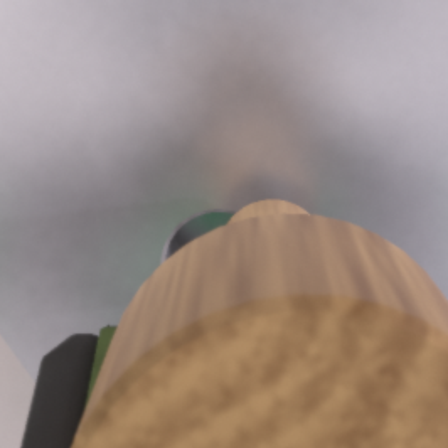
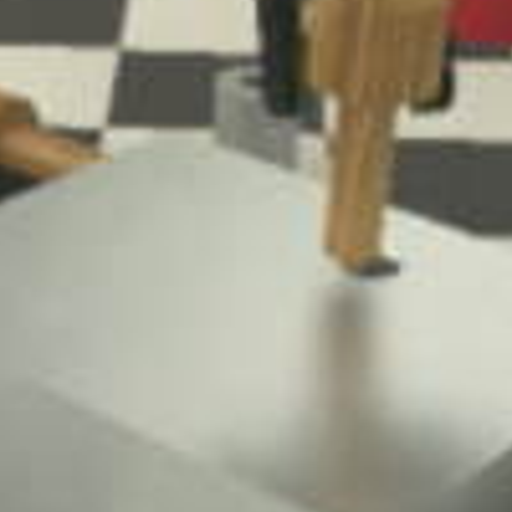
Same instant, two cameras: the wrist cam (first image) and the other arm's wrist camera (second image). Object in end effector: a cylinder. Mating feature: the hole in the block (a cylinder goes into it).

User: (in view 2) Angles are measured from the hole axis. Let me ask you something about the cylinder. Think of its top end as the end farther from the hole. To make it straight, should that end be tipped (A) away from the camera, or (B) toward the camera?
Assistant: A
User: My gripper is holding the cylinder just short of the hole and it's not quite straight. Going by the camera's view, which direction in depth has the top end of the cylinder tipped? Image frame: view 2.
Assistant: Toward the camera
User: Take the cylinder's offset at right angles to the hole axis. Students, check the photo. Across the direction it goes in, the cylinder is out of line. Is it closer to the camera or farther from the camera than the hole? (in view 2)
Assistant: Closer
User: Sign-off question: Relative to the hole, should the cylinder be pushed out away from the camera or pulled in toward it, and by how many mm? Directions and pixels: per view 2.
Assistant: Out away from the camera, 4 mm
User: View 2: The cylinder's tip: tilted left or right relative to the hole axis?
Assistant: left
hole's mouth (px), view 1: [217, 263]
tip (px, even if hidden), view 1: [271, 247]
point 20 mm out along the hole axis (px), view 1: [217, 364]
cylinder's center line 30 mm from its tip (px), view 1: [288, 390]
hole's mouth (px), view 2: [370, 264]
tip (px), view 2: [350, 258]
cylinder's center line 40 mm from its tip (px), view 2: [378, 16]
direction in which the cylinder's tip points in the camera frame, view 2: [-0.09, 0.88, 0.47]
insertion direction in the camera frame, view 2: [-0.05, 0.91, 0.42]
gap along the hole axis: 3 mm
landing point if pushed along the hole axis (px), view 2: [348, 275]
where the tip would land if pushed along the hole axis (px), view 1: [269, 236]
